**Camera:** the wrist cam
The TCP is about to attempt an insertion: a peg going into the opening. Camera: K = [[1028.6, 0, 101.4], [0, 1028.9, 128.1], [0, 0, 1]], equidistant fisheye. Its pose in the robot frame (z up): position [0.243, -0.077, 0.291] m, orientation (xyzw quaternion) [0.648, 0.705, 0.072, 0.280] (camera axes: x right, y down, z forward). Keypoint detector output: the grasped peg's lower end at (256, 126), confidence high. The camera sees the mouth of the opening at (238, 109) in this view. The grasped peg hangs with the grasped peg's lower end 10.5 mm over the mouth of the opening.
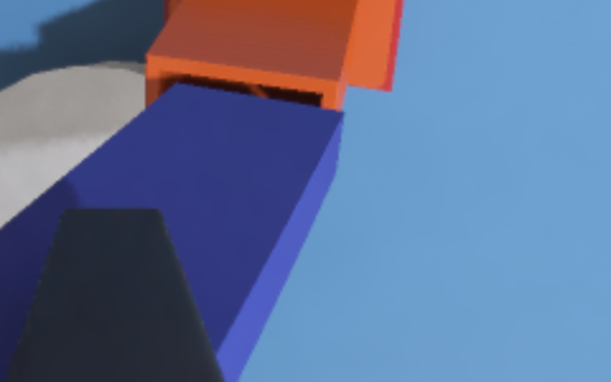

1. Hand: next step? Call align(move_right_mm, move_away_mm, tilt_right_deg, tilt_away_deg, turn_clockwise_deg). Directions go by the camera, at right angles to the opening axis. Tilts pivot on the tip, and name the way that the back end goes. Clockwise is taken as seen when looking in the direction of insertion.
align(-5.5, 3.6, 6, 10, 0)

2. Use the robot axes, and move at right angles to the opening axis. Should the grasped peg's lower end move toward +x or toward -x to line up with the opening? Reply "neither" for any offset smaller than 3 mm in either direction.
neither

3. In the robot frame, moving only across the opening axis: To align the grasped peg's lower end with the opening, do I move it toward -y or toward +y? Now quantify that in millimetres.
-y, 6.2 mm

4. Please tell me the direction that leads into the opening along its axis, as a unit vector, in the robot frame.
[0.00, 0.00, -1.00]
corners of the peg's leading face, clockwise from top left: (182, 87), (339, 114), (332, 166), (177, 138)
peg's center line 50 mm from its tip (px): (197, 202)
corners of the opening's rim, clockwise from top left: (159, 70), (323, 93), (316, 149), (157, 125)
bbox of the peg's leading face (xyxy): [177, 87, 339, 166]
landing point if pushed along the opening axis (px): (264, 105)
